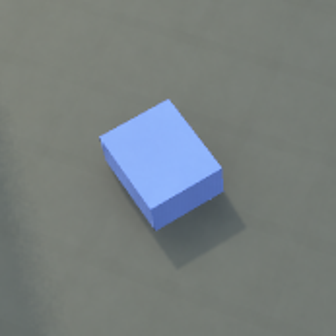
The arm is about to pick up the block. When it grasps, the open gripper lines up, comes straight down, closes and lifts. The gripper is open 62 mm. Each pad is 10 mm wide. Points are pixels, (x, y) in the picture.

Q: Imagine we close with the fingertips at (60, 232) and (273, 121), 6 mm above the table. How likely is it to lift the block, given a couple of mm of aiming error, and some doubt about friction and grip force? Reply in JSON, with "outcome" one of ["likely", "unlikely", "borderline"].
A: {"outcome": "likely"}
